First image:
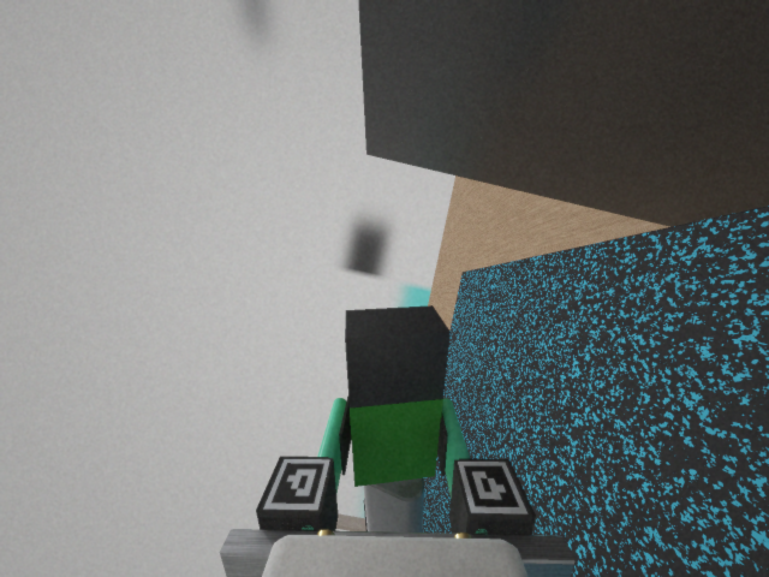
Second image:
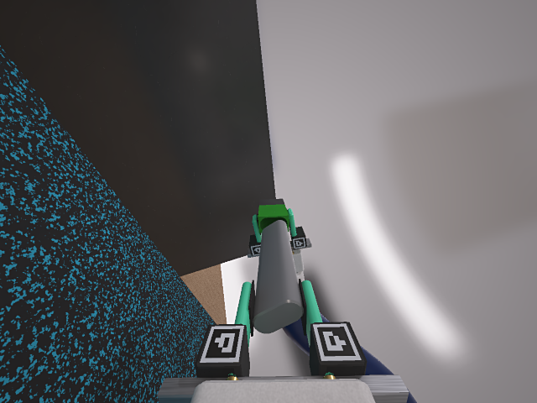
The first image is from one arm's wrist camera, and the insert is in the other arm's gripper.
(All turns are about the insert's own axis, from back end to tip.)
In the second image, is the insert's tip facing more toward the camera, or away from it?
away

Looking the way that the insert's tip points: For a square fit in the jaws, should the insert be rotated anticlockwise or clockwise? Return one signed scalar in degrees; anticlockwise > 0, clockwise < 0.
-31
